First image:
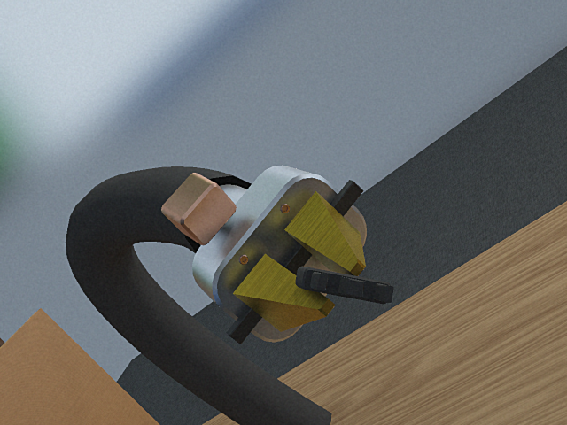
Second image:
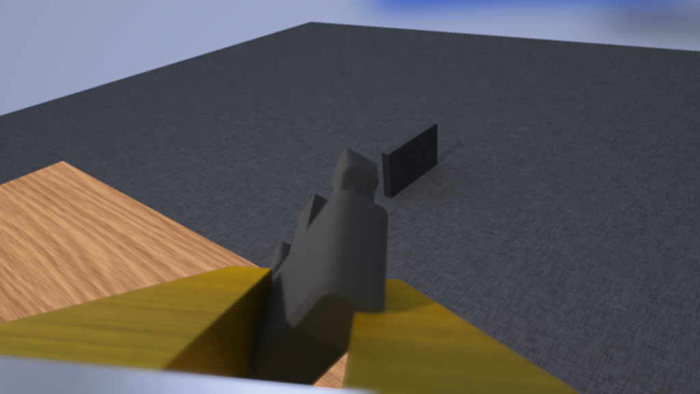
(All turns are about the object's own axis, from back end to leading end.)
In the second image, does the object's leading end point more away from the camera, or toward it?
Away
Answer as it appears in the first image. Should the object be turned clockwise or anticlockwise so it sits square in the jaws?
Clockwise
